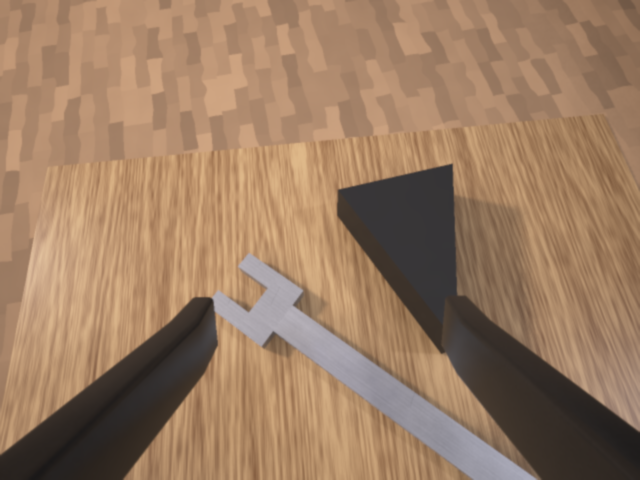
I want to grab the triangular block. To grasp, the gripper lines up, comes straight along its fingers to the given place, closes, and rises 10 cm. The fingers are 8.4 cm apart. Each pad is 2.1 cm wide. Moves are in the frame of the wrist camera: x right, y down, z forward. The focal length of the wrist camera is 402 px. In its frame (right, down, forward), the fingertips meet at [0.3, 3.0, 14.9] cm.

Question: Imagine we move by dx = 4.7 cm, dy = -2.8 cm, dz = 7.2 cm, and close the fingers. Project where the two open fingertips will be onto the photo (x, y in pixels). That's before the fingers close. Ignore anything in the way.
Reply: [335, 244] and [489, 242]

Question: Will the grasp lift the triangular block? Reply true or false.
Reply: true

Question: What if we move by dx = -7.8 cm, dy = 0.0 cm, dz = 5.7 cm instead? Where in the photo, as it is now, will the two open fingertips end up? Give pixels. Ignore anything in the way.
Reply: [93, 299] and [256, 298]

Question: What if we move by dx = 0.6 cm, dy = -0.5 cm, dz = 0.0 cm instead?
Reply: [231, 308] and [458, 307]

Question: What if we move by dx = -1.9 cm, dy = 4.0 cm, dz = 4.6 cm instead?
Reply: [200, 384] and [373, 384]

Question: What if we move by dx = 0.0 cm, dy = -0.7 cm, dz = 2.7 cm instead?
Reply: [232, 294] and [424, 293]
